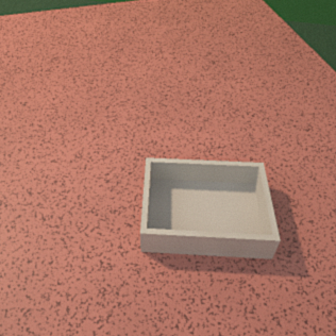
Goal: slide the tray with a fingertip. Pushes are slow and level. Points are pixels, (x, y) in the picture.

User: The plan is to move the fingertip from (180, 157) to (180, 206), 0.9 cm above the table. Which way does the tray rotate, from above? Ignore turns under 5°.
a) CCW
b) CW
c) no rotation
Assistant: a
